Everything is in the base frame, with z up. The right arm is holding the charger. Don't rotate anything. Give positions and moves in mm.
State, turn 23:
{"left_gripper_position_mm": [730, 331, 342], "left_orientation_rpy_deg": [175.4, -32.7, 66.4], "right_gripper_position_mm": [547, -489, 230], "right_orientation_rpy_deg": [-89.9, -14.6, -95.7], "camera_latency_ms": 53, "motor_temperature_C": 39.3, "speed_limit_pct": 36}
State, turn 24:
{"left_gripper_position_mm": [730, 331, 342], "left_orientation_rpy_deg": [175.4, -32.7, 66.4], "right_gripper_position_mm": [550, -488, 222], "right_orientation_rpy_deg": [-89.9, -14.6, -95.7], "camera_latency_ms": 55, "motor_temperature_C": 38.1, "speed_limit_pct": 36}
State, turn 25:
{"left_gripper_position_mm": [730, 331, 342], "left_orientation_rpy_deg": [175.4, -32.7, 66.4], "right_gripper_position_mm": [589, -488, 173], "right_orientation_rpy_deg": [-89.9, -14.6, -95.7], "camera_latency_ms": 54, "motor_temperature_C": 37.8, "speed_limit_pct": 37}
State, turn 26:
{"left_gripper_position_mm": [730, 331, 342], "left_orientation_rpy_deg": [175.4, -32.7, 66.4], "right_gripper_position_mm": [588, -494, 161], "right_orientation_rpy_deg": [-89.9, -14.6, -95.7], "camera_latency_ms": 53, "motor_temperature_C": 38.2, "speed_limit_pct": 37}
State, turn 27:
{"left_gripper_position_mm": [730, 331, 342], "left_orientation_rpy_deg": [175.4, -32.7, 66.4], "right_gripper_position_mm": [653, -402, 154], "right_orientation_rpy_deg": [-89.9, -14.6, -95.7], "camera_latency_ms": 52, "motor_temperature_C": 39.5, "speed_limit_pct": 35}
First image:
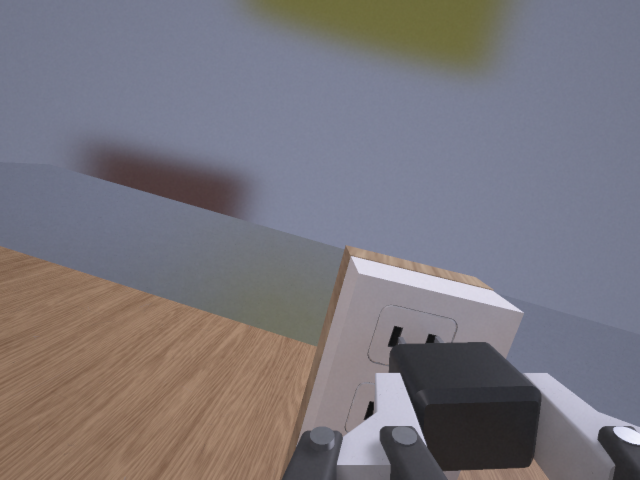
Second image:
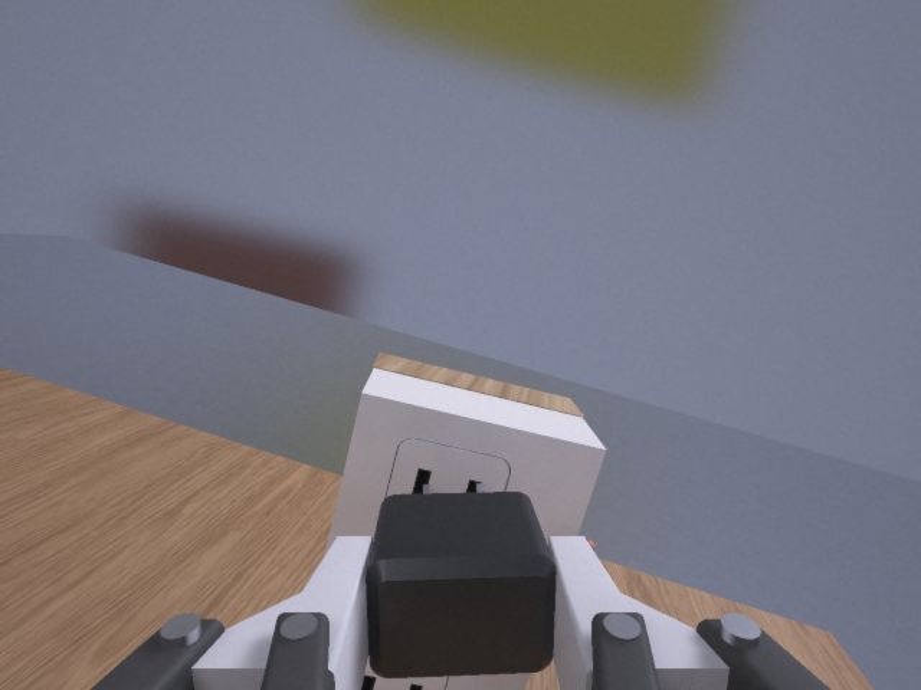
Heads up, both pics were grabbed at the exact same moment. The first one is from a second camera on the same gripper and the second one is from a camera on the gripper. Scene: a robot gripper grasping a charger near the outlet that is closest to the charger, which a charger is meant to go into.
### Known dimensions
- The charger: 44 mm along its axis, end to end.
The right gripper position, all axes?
[653, -402, 154]

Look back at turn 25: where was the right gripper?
[589, -488, 173]

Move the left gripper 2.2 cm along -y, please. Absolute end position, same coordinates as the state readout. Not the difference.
[730, 309, 342]
